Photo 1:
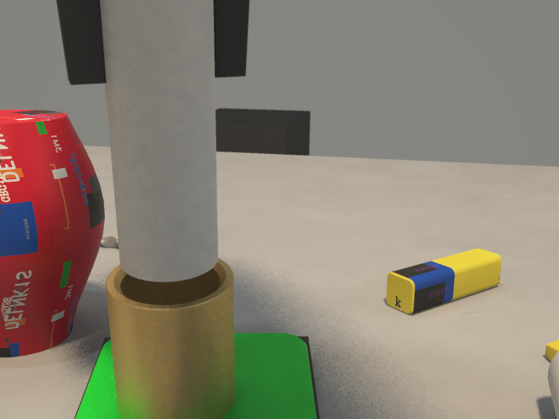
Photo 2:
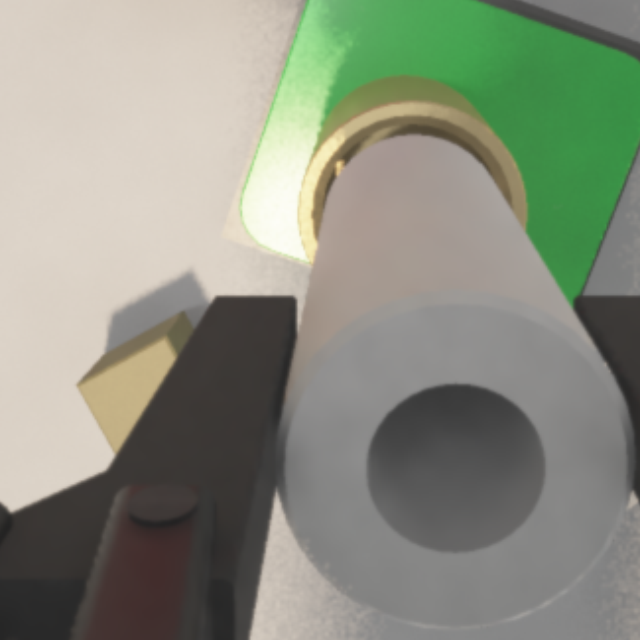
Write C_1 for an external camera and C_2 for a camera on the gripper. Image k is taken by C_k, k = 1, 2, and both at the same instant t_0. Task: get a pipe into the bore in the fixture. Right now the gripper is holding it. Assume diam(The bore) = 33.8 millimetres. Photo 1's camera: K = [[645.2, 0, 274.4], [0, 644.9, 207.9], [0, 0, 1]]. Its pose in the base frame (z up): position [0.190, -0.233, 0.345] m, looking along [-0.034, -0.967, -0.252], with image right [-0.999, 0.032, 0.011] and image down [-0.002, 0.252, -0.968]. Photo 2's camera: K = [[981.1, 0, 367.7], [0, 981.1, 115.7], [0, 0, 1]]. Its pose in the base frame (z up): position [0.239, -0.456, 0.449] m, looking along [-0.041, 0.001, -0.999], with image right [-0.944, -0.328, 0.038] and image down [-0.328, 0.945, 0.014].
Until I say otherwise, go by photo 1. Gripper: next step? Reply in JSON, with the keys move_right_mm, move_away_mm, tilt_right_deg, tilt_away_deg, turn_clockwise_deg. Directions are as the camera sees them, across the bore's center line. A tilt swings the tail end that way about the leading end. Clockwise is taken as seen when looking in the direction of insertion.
{"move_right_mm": 0.0, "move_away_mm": 0.1, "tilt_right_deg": 0, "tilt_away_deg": 0, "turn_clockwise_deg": 0}
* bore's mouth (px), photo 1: [170, 276]
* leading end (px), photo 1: [169, 258]
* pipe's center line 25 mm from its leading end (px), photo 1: [166, 189]
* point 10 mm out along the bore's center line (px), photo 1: [169, 250]
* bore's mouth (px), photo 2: [412, 214]
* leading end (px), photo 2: [413, 224]
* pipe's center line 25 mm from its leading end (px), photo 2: [420, 263]
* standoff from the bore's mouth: 6.9 mm
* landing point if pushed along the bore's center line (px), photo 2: [412, 215]
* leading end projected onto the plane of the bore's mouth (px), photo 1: [170, 276]
